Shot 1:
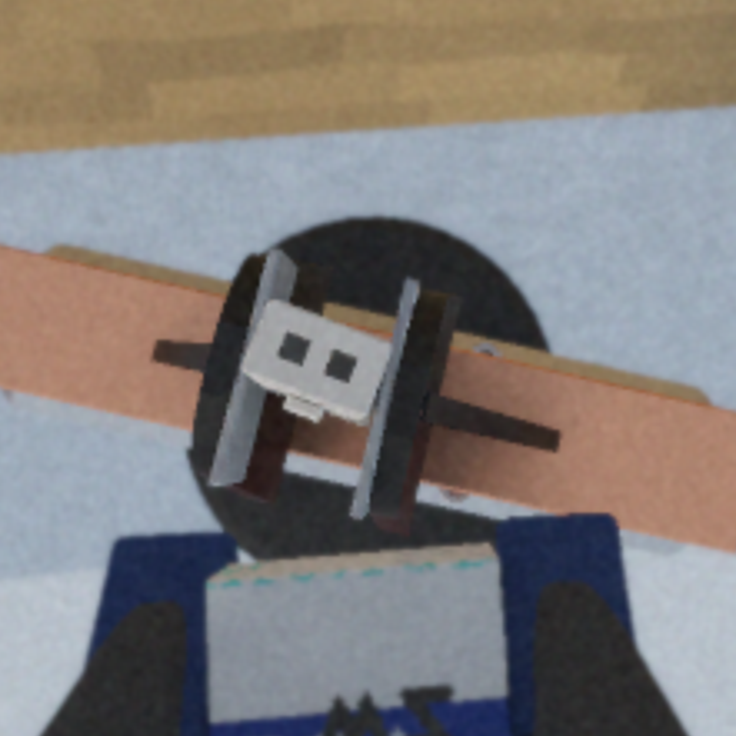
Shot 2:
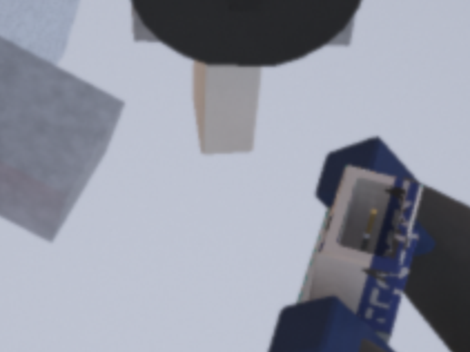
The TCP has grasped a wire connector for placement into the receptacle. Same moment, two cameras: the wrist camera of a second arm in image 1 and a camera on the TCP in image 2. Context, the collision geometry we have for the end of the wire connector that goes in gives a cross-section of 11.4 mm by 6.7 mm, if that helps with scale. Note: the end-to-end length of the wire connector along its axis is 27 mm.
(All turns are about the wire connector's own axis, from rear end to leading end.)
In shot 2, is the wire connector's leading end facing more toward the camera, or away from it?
away
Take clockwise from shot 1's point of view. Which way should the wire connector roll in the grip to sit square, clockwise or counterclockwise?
counterclockwise
